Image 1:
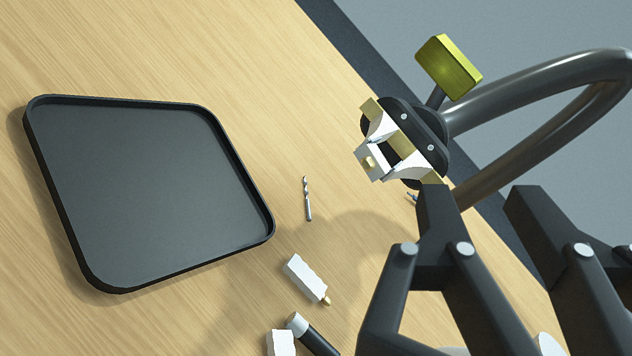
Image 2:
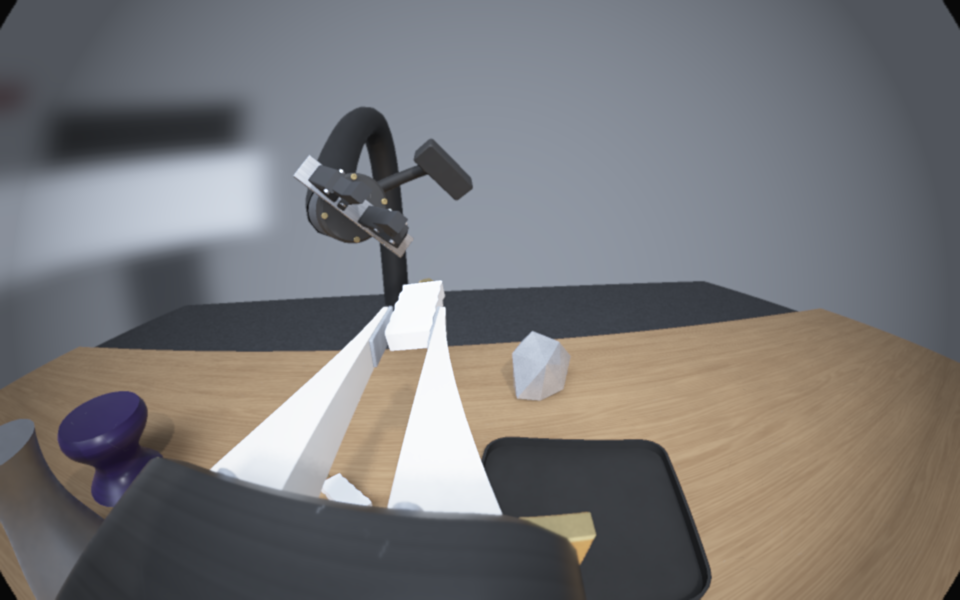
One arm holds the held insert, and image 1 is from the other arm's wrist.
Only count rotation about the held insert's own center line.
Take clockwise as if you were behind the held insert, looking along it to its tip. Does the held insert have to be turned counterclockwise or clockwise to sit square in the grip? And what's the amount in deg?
Clockwise, 7°
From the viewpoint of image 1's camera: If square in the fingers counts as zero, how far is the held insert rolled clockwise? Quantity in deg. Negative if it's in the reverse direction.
7
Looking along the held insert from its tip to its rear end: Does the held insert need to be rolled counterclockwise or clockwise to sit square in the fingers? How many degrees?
Counterclockwise, 7°
